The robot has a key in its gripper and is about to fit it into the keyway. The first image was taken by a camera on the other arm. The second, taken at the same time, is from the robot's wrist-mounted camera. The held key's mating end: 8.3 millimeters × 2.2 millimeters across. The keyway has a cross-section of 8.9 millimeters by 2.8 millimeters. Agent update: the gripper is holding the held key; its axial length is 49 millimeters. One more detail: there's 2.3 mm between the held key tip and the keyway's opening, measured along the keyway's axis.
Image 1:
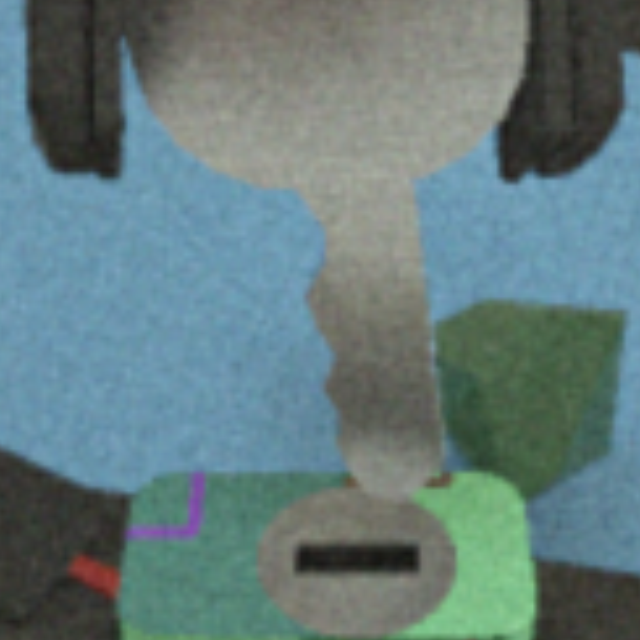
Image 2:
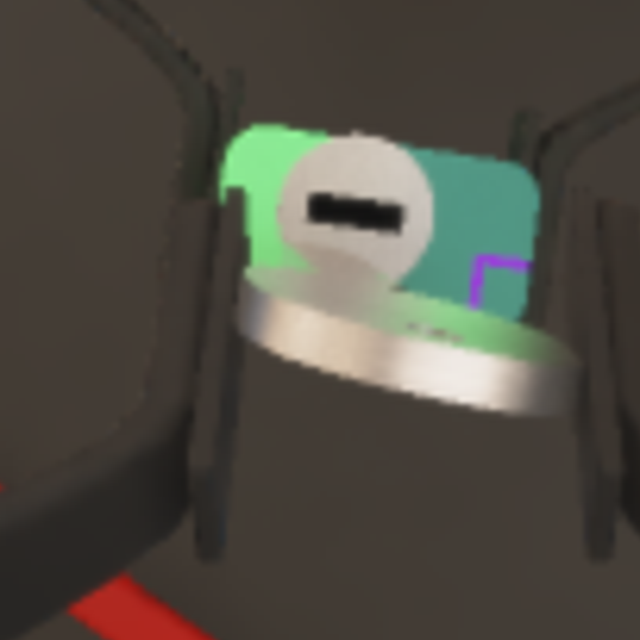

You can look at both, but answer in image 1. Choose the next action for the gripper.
Tilt the key's tail end 8° to the right and 6° nearer to the camera, pivoting on its tip. Roll it 5° anticlockwise, as seen from its tail end. Shift the key 0.23 cm to the left and 0.46 cm nearer to the camera. Then push it straight in.
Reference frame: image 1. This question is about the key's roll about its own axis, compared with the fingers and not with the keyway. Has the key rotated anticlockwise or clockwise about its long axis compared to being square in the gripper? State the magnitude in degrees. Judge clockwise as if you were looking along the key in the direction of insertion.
clockwise, 14°
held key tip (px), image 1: (391, 491)
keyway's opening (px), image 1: (357, 559)
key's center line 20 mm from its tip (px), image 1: (357, 252)
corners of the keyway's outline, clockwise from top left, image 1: (295, 544), (418, 544), (420, 574), (294, 573)
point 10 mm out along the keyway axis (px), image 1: (359, 458)
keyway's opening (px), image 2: (355, 212)
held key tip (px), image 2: (322, 258)
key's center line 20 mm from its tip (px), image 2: (362, 295)
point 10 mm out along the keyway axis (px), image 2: (362, 210)
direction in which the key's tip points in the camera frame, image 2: [-0.23, 0.05, 0.97]
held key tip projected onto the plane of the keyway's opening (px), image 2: (321, 258)
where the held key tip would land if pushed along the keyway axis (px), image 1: (390, 513)
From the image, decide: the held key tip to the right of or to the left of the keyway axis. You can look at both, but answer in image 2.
left
